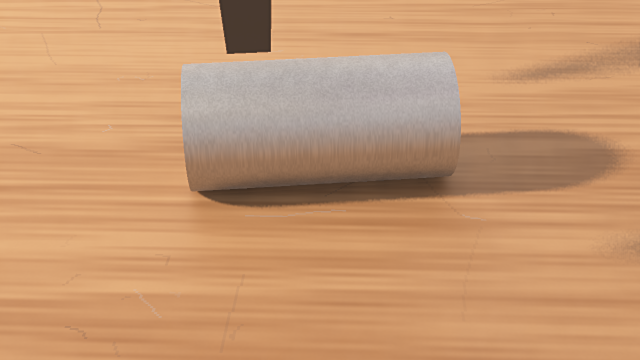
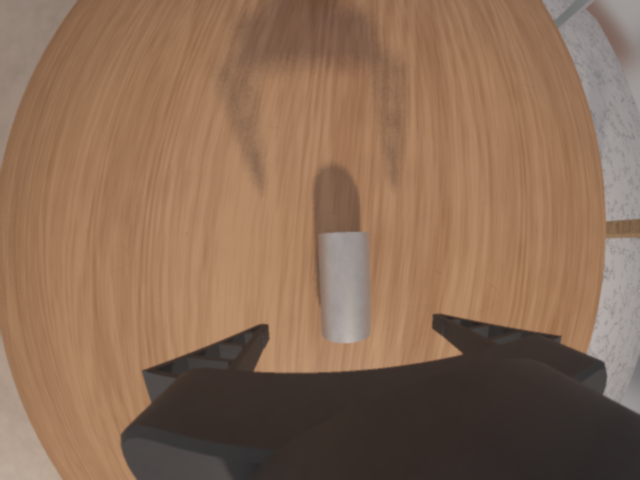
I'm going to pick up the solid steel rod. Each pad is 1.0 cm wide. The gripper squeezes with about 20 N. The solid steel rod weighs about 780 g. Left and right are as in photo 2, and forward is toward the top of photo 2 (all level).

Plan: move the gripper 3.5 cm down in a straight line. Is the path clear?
Yes.
